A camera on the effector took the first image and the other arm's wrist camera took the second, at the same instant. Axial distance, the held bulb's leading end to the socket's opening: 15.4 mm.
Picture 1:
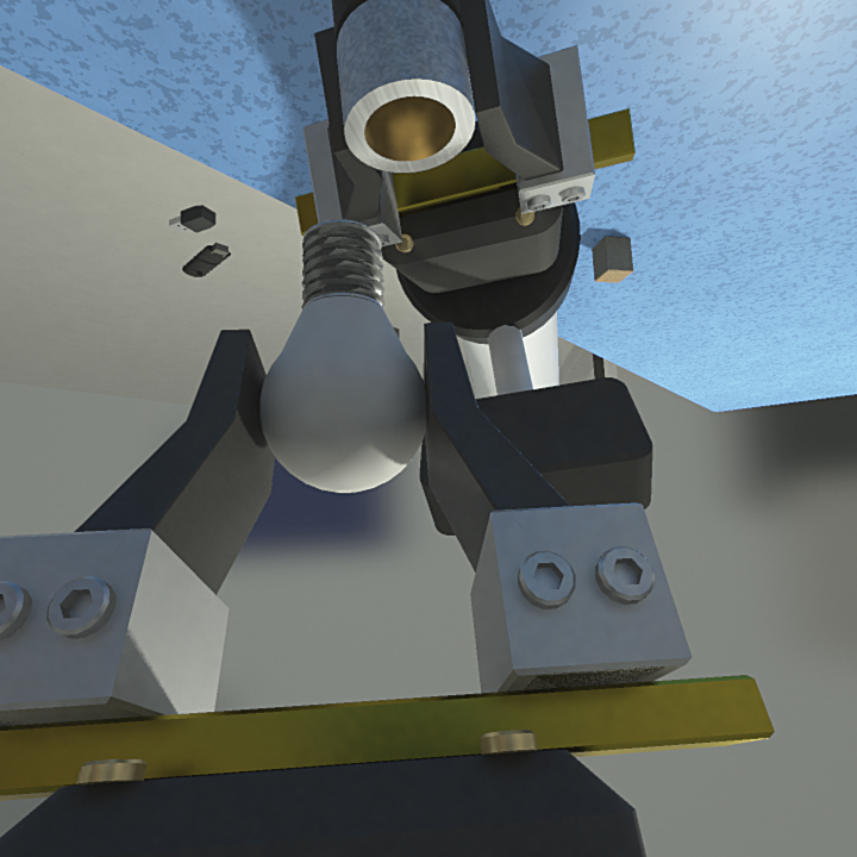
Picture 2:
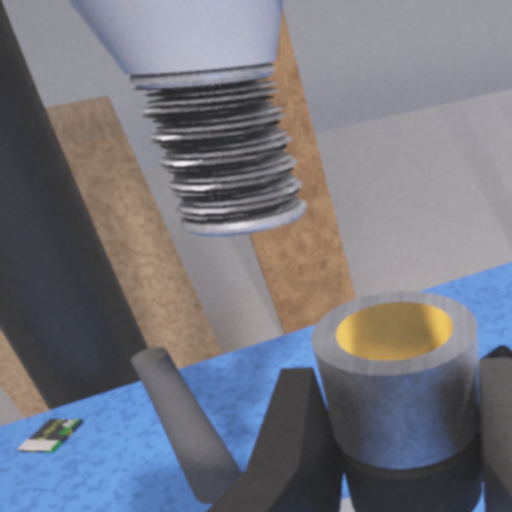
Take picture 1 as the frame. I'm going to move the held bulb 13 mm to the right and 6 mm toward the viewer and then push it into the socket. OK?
Not yet. Swing the held bulb's back end 3 degrees to the right and 5 degrees away from the viewer, pivoting on its leading end. Then make that move, and slide it straight in.
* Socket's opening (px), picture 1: [410, 131]
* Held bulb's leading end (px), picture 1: [342, 242]
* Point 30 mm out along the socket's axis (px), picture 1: [430, 301]
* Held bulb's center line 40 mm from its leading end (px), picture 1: [347, 469]
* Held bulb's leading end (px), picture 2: [245, 219]
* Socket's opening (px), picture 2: [394, 329]
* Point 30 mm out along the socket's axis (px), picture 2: [356, 51]
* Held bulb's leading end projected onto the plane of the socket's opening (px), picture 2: [281, 342]
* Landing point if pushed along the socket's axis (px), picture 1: [334, 161]
